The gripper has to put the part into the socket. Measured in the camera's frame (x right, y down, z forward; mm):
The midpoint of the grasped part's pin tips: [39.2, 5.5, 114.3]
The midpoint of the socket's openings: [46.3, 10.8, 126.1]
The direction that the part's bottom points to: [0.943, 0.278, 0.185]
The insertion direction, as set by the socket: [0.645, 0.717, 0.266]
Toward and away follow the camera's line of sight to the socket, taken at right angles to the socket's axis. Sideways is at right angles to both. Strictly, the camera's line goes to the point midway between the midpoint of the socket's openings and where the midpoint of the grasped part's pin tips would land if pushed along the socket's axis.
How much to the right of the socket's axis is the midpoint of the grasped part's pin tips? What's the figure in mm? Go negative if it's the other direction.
0.5
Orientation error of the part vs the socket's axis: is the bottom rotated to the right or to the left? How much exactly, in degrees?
Right, 31°
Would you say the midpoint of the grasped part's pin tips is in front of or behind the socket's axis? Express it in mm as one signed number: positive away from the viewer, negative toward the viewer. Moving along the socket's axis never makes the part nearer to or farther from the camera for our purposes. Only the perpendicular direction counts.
-9.2
